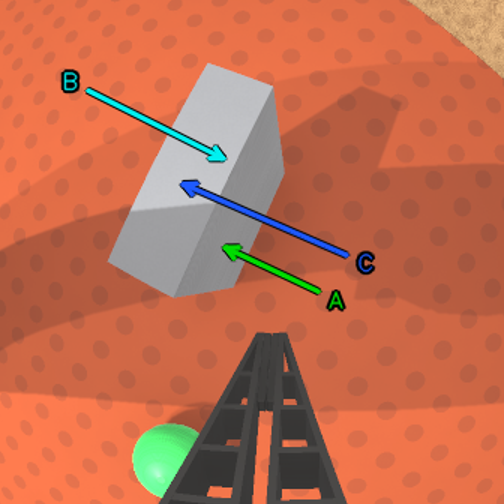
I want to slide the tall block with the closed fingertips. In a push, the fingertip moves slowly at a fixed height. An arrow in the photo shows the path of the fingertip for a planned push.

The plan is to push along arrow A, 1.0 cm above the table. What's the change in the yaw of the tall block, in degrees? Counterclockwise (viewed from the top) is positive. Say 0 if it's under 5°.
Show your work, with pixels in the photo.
The push goes from (318, 291) to (225, 247).
In the photo, it goes mostly left.
The center of mass is at (222, 204). Projected to the push's height, it's at (237, 218).
The push's line passes below the center of mass.
Pushing left, below the center of mass, turns it clockwise.
Answer: -22
